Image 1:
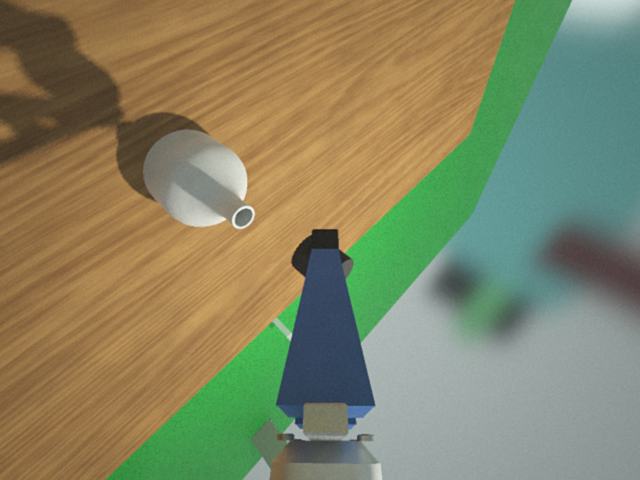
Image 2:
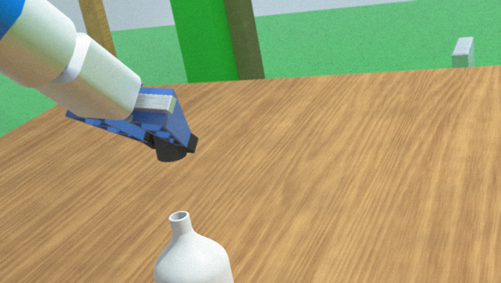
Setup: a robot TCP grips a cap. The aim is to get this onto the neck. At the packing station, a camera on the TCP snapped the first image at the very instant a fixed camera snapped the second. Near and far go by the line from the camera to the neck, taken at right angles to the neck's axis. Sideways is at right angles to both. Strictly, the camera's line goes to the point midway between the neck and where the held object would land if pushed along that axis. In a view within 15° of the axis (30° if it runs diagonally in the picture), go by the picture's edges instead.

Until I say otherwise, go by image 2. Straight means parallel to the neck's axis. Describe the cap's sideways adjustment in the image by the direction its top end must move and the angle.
Left, 3.2°

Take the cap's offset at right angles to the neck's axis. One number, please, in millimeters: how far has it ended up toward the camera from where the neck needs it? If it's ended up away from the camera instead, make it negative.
-6.3 mm
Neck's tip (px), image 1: [243, 217]
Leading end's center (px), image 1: [306, 250]
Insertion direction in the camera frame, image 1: [-0.70, -0.51, 0.50]
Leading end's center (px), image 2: [172, 156]
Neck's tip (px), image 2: [178, 215]
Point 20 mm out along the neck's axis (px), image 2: [172, 191]
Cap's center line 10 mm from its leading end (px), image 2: [169, 143]
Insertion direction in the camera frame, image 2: [0.18, 0.92, 0.36]
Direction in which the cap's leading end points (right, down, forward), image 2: [0.12, 0.92, 0.38]
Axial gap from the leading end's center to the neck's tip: 44.6 mm
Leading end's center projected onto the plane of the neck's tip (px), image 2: [185, 210]
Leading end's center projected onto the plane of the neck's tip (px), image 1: [255, 210]

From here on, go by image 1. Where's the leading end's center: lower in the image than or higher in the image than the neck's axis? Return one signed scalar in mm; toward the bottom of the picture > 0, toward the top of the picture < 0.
-7.6

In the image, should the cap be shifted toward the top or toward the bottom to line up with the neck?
Toward the bottom

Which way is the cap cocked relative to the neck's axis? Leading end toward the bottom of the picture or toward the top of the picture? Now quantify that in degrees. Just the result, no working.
0.9° up

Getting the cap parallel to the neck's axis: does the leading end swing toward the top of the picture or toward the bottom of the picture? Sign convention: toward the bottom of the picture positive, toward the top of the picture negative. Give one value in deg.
0.9
